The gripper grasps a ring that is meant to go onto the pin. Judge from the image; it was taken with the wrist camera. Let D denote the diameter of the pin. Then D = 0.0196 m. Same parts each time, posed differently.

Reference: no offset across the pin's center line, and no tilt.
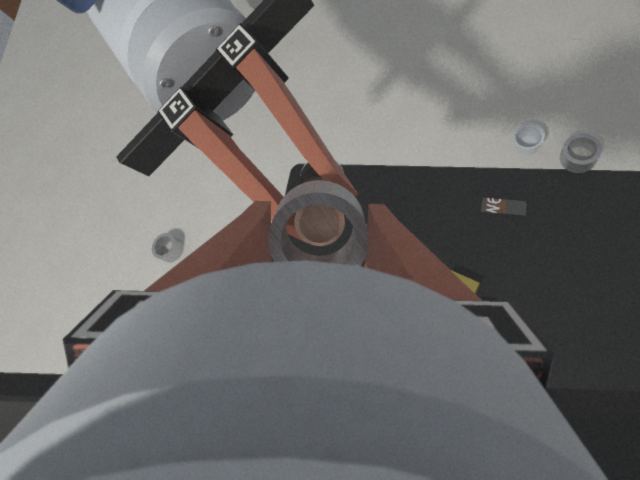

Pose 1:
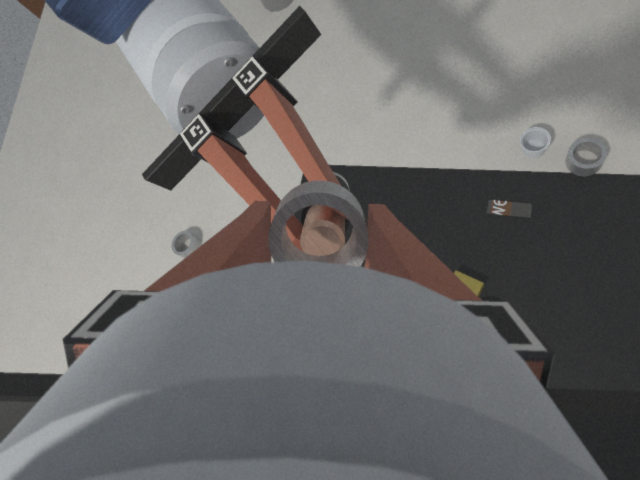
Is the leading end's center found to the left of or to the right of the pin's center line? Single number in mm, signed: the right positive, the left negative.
-2.2
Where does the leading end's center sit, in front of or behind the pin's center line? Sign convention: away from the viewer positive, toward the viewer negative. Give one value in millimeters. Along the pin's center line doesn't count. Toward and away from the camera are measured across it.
-14.6
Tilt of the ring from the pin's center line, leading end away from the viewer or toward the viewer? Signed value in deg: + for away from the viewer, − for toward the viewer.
2
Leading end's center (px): (319, 224)

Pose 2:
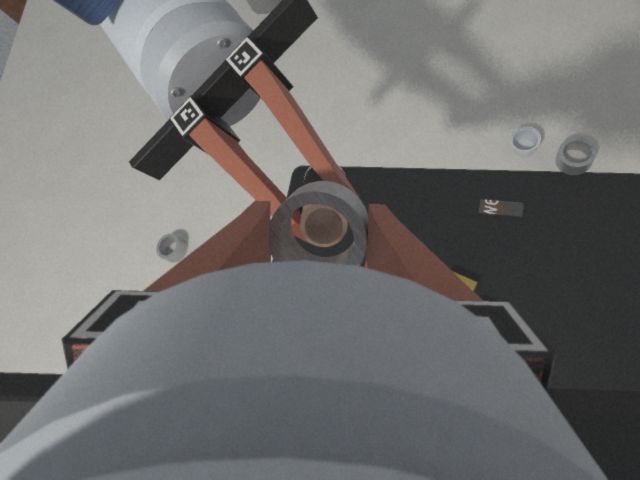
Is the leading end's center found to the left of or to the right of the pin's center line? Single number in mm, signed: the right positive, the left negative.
0.2
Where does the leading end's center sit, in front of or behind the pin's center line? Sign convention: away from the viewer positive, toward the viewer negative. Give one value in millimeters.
-4.1
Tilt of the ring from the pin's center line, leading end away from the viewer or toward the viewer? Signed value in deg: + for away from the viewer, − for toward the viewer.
1
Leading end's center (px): (324, 225)

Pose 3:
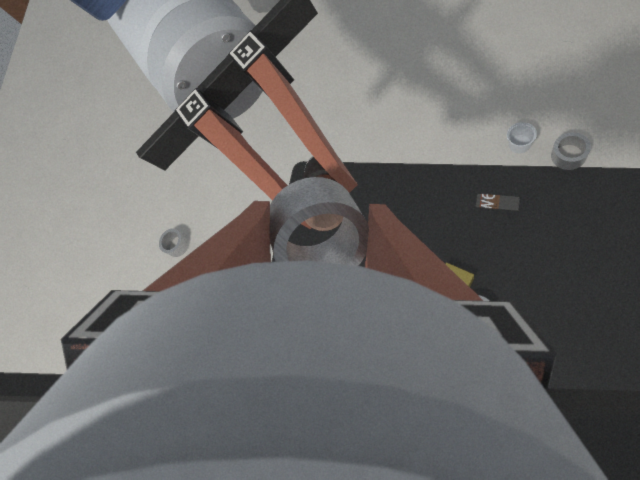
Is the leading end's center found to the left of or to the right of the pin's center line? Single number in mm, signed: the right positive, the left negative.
-4.8
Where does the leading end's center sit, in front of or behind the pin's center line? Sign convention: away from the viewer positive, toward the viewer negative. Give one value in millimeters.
-3.3
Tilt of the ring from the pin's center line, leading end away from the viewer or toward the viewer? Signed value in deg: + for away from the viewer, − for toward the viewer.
-14
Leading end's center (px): (310, 218)

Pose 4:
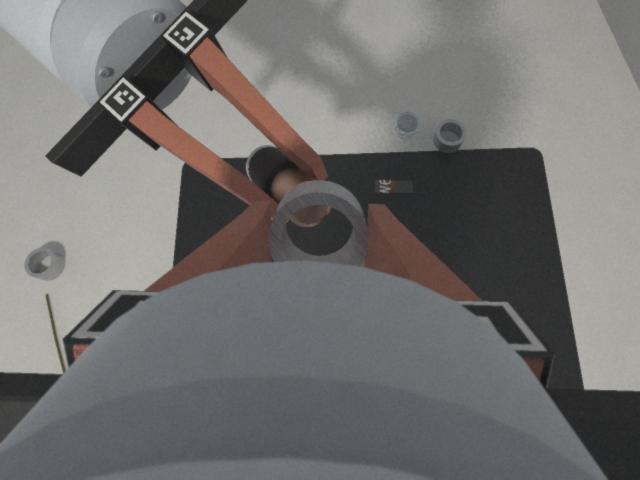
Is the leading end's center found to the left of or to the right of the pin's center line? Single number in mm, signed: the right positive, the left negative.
-0.1
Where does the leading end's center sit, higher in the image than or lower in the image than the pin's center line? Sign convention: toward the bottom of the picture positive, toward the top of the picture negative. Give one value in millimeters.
4.0
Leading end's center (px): (319, 224)

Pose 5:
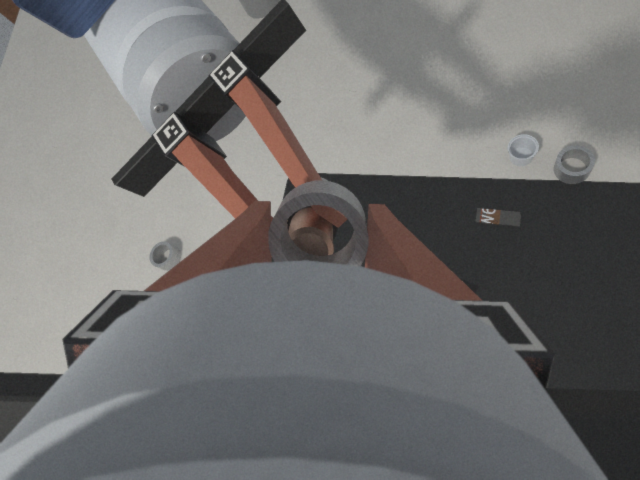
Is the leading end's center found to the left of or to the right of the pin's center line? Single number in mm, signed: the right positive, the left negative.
3.8
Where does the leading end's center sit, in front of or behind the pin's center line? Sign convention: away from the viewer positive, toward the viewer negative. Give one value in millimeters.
-11.9
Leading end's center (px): (320, 224)

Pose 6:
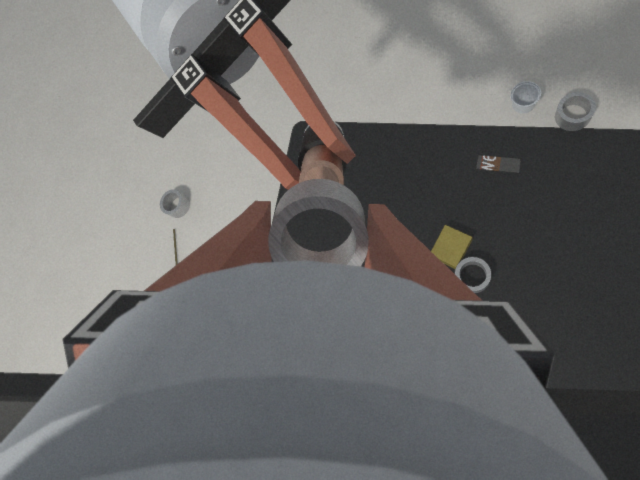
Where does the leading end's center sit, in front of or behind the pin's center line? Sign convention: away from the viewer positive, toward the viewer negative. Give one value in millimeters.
5.8
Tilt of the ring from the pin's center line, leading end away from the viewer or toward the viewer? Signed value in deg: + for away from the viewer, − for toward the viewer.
0
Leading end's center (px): (319, 221)

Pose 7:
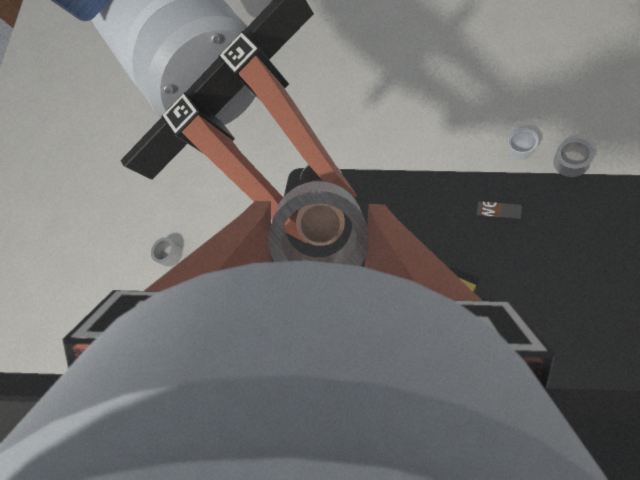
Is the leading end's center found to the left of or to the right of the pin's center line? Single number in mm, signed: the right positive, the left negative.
-0.7
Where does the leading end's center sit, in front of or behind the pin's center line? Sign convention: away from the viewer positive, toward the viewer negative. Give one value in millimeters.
-1.3
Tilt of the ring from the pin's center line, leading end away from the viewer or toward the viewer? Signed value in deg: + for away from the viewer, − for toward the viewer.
2
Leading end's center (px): (318, 225)
